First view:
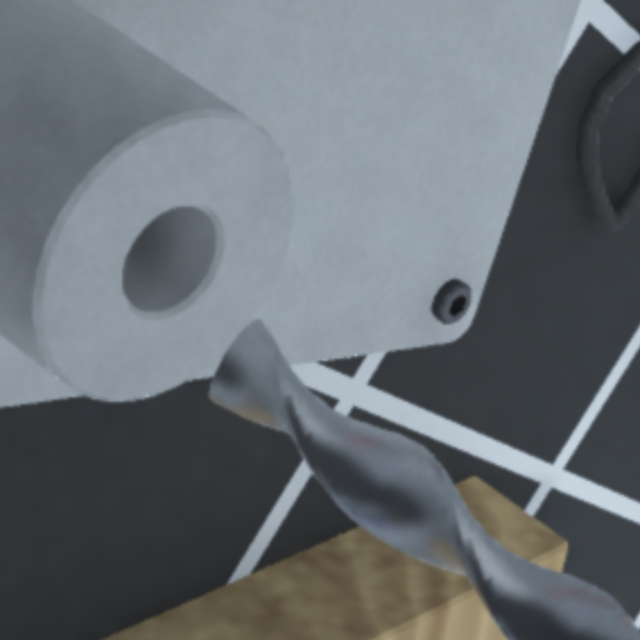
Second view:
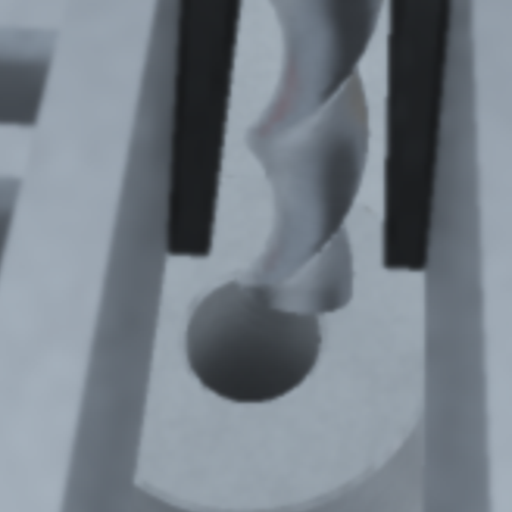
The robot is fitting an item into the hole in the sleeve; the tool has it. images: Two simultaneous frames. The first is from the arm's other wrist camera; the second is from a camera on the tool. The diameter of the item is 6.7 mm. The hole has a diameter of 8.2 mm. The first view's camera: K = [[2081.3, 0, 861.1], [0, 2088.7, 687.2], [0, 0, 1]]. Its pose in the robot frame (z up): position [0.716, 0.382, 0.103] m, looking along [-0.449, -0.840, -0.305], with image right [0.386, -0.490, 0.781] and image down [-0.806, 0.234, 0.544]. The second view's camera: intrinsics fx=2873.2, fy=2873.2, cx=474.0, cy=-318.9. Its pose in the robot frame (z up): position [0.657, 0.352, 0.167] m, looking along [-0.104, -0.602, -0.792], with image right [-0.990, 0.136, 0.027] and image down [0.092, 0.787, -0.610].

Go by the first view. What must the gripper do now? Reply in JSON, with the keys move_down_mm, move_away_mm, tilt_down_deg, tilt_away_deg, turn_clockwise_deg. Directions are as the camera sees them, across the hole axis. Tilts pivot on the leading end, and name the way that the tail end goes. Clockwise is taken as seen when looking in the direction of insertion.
{"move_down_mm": -2.9, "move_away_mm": -0.1, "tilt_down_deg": -3, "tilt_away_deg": -2, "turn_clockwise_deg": 0}
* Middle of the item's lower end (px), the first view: [236, 360]
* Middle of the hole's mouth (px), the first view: [173, 262]
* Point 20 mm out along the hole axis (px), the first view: [378, 408]
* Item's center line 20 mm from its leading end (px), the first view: [442, 527]
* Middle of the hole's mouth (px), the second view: [252, 336]
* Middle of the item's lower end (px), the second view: [294, 288]
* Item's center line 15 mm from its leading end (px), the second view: [303, 163]
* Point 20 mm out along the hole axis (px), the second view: [240, 179]
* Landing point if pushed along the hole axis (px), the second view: [297, 353]
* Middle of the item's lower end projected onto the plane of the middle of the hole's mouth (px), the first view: [149, 297]
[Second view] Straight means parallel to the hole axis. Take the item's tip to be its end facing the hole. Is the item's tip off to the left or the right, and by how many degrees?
The left, 3.2°
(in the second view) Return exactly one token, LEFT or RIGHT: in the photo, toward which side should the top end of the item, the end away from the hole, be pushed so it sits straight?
LEFT
